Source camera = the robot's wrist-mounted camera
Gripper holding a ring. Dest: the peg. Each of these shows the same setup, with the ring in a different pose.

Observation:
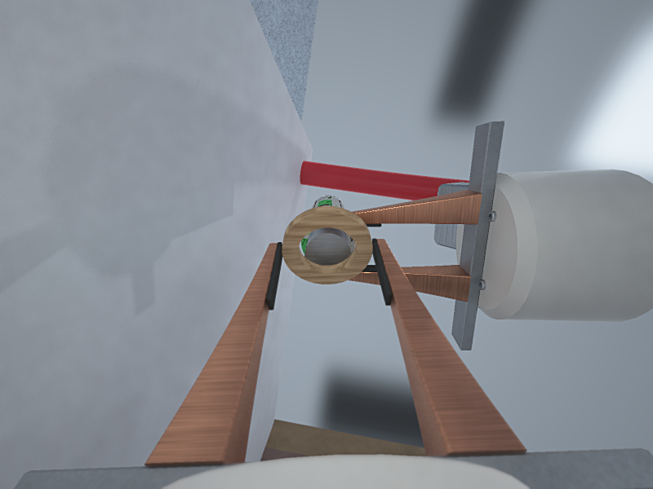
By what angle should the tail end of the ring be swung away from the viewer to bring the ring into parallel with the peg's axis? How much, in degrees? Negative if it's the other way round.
-19.8
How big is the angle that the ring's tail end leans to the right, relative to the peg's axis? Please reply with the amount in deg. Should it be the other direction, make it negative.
1.8
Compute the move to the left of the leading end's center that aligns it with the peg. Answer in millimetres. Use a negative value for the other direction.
0
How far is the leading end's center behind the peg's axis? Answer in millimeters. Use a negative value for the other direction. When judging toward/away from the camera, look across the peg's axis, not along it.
-9
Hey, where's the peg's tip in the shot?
[327, 256]
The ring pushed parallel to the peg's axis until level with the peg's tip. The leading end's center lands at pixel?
[327, 237]
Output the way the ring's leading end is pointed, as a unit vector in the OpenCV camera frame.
[-0.02, -0.60, 0.80]

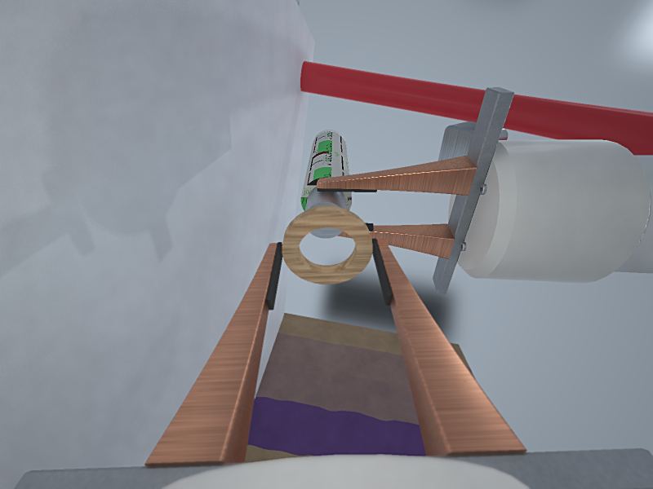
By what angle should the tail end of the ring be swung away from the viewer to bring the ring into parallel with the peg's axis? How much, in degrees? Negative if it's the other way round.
0.3
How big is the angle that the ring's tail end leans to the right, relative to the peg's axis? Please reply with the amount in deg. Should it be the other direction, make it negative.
2.6
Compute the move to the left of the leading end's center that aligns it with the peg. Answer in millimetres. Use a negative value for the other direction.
1
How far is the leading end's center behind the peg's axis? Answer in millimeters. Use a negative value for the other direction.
-5
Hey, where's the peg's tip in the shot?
[325, 221]
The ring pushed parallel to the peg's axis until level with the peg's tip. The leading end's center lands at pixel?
[328, 212]
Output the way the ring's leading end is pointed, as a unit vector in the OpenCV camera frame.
[-0.02, -0.60, 0.80]

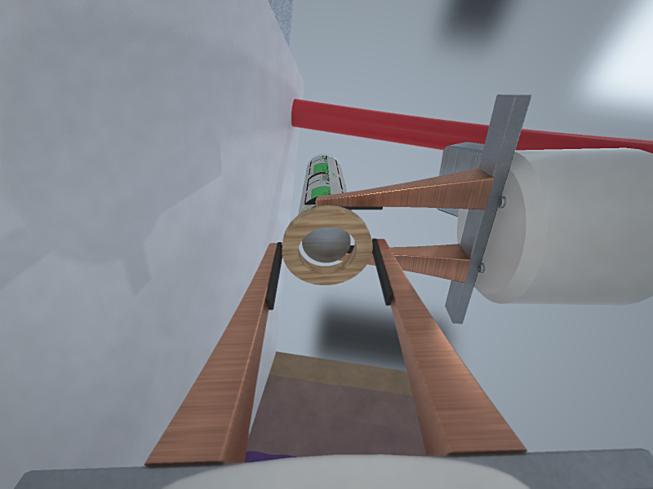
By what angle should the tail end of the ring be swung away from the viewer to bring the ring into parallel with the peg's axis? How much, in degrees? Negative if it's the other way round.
-5.1
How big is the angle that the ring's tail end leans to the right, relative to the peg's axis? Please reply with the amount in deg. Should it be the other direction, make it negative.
3.3
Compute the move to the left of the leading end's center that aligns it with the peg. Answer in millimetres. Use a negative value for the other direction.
0
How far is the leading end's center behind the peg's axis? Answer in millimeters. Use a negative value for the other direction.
-3
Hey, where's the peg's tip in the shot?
[326, 242]
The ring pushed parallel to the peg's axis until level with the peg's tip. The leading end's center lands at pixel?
[326, 236]
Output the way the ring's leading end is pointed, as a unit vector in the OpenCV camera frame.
[-0.08, -0.57, 0.82]

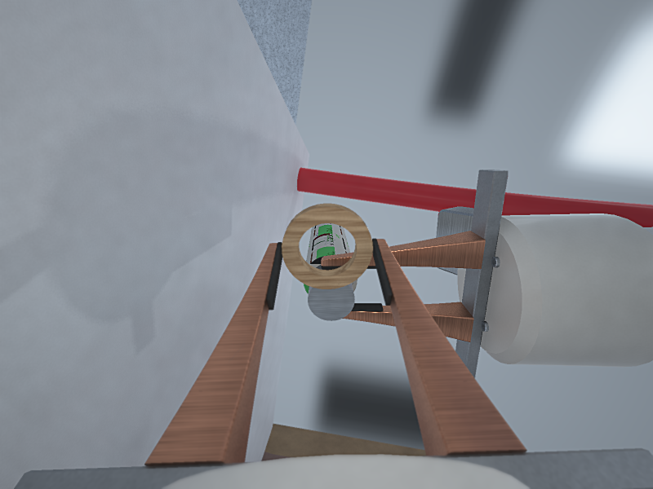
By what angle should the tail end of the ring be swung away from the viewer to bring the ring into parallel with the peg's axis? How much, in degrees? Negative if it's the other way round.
-6.5
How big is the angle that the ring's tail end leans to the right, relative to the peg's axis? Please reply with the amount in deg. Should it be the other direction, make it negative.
0.1
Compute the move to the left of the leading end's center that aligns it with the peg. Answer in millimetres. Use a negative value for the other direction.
-1
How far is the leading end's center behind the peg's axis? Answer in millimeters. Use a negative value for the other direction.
-29
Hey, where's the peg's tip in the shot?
[331, 300]
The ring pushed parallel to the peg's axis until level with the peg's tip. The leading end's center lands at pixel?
[327, 243]
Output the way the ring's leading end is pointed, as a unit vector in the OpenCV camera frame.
[-0.02, -0.41, 0.91]

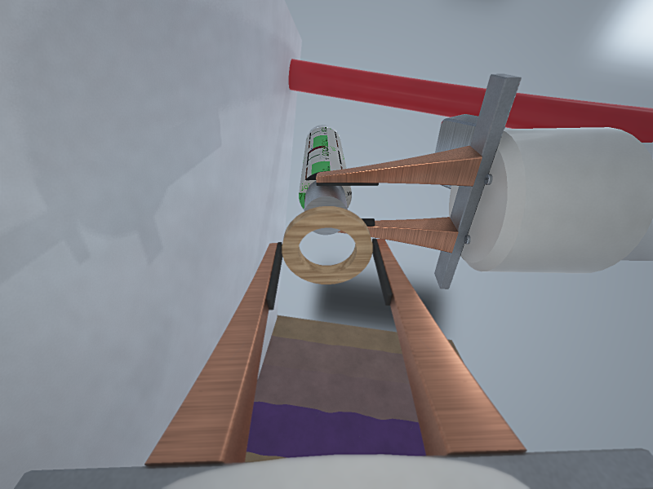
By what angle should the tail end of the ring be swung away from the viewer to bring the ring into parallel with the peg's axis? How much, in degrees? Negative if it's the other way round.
0.0
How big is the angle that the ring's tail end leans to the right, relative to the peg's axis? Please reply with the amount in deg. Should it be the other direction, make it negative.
0.0
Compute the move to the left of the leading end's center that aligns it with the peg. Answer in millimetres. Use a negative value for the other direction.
0
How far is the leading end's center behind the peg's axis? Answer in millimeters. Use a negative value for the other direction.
0
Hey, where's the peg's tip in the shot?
[326, 216]
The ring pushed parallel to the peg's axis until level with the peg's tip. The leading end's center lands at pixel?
[326, 216]
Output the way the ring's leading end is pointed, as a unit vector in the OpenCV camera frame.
[-0.02, -0.60, 0.80]

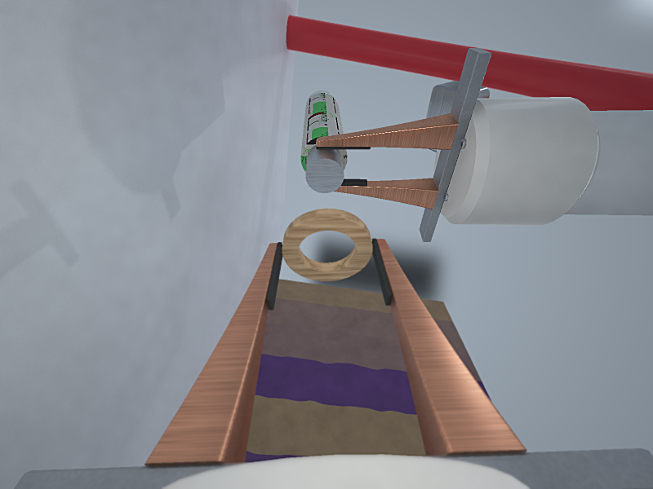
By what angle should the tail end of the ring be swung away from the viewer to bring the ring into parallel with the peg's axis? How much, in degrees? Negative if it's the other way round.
0.0
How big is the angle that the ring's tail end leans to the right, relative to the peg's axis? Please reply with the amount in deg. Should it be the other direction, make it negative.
0.1
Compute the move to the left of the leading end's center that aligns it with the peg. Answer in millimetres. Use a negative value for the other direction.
0
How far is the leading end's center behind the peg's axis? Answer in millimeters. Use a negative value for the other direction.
0
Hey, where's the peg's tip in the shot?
[324, 176]
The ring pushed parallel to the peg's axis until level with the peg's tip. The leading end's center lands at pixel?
[324, 177]
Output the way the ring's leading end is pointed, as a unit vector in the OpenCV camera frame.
[-0.03, -0.69, 0.73]

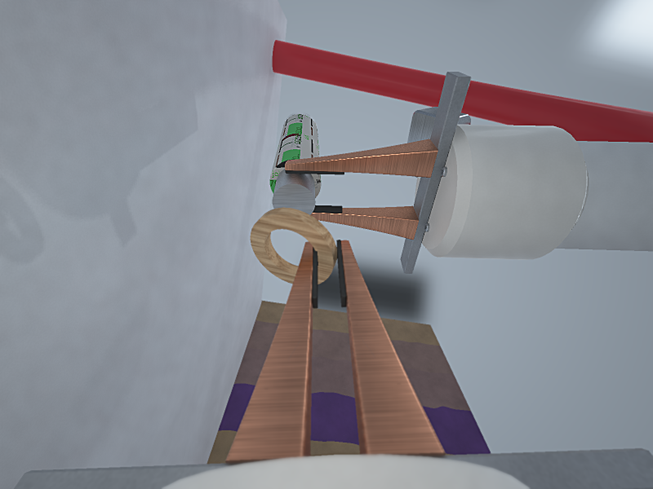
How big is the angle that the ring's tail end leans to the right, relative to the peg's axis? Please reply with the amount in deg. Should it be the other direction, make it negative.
-21.5
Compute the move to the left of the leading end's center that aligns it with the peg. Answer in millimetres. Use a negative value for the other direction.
2
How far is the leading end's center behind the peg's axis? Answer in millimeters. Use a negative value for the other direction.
1
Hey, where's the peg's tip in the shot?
[293, 203]
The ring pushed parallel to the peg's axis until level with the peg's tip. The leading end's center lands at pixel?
[298, 204]
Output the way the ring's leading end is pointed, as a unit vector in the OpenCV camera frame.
[0.33, -0.59, 0.74]

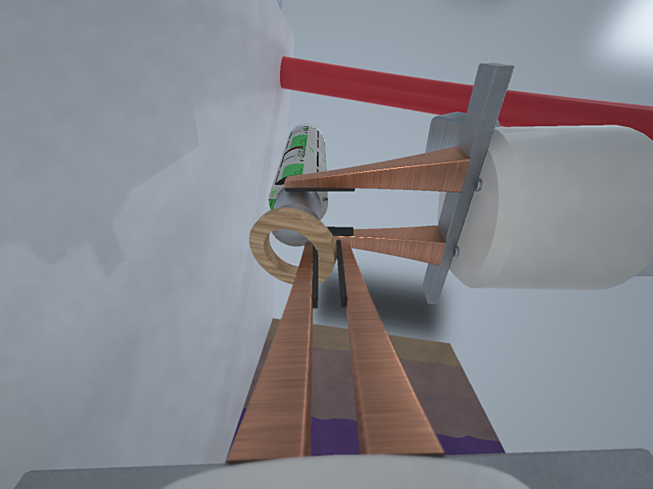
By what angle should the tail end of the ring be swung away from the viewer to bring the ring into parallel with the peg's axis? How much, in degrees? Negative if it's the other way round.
-4.2
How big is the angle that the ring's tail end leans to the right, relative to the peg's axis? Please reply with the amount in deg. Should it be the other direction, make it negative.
-16.2
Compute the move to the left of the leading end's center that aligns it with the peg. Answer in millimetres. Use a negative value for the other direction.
1
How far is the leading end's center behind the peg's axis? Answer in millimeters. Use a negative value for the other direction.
5
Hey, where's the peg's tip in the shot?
[295, 226]
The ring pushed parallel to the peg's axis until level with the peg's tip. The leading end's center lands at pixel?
[296, 235]
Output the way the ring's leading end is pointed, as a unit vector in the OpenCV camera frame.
[0.27, -0.59, 0.76]
